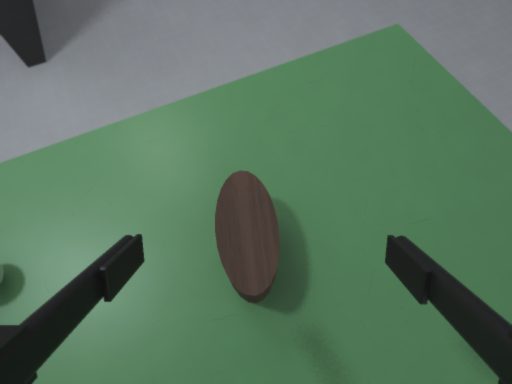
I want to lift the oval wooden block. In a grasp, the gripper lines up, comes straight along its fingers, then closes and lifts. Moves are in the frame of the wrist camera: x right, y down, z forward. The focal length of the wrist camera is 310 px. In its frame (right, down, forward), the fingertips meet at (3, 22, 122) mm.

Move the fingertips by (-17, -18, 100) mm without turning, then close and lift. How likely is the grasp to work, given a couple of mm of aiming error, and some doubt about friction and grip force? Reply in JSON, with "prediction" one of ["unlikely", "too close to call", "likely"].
{"prediction": "unlikely"}

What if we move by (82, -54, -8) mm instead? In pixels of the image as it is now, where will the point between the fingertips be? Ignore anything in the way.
(488, 105)

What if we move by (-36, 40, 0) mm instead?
(171, 349)

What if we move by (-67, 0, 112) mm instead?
(170, 221)
